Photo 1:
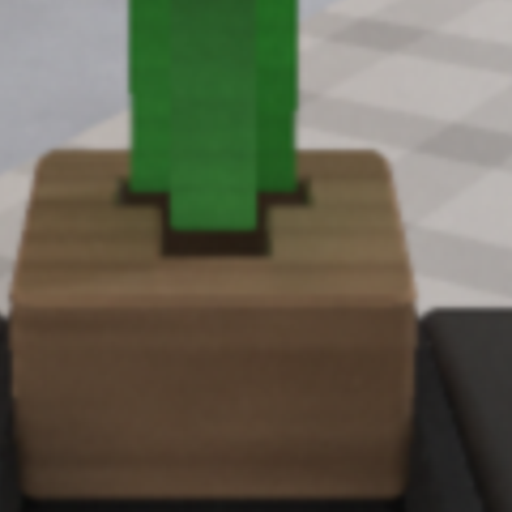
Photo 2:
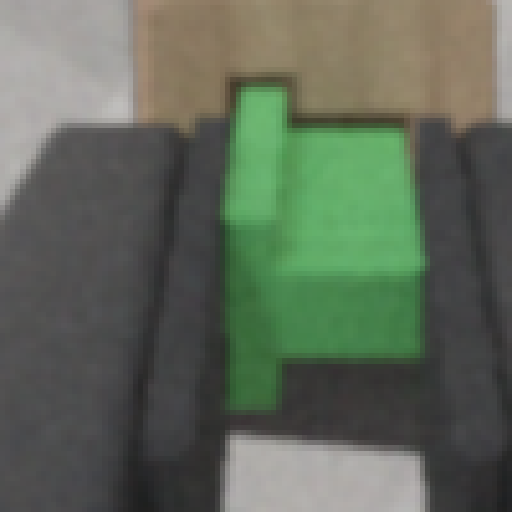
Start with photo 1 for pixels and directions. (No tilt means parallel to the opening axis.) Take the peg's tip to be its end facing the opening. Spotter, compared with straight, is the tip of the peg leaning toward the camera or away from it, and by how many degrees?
Toward the camera, 6°
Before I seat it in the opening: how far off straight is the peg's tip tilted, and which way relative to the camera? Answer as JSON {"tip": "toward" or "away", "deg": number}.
{"tip": "toward", "deg": 6}
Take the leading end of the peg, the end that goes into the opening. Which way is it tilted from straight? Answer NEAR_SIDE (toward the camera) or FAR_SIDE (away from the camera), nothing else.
NEAR_SIDE
